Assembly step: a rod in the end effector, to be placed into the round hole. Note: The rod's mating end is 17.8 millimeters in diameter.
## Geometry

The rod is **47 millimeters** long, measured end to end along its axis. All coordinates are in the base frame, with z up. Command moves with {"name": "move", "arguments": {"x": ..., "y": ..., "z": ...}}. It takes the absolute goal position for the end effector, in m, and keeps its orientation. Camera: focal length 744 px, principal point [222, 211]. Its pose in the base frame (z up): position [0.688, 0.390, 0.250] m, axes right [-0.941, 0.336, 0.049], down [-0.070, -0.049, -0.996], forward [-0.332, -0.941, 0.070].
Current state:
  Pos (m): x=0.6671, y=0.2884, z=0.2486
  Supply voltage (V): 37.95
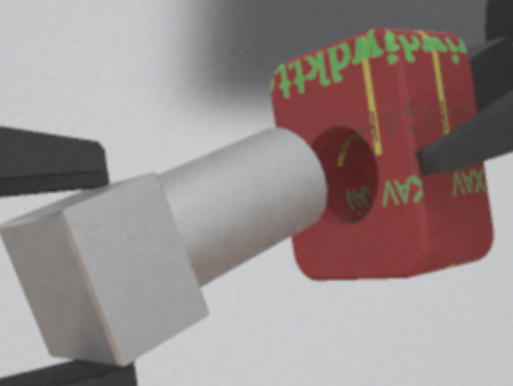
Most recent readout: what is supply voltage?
37.95 V
